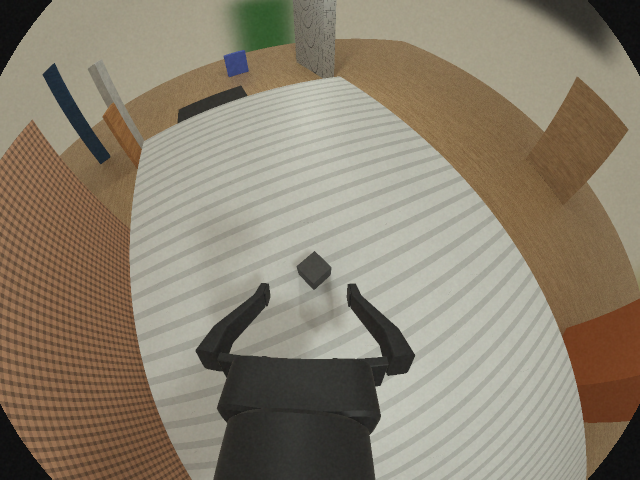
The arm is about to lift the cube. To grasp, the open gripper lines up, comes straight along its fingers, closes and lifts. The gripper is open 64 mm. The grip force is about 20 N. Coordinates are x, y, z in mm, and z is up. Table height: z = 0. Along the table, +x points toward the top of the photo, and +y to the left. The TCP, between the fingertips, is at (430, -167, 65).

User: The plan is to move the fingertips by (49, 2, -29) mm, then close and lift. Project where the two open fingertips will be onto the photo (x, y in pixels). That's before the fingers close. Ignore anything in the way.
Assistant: (278, 251) and (340, 251)

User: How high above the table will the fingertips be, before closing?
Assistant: 36 mm

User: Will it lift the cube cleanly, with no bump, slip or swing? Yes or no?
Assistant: No

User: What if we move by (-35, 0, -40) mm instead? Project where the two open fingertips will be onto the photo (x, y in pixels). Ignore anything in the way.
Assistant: (276, 335) and (343, 335)

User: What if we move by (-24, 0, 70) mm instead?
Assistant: (238, 299) and (364, 300)

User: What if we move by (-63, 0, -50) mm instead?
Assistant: (277, 362) and (342, 363)

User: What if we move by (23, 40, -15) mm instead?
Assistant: (235, 269) and (300, 270)
